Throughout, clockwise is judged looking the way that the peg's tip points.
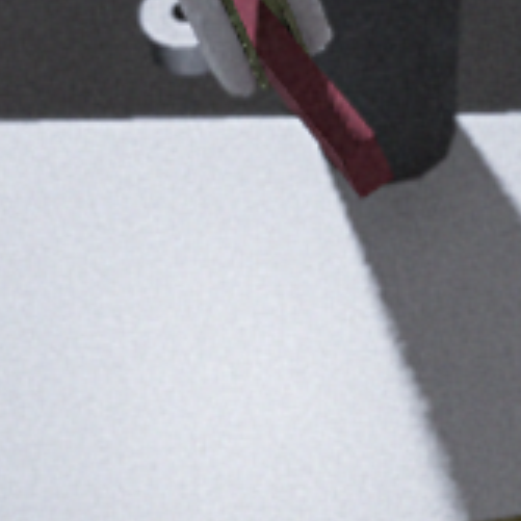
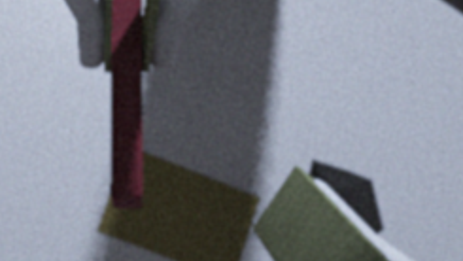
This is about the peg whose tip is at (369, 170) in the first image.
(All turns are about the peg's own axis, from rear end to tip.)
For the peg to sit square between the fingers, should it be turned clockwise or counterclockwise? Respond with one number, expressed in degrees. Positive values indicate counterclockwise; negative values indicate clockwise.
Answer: 3.3
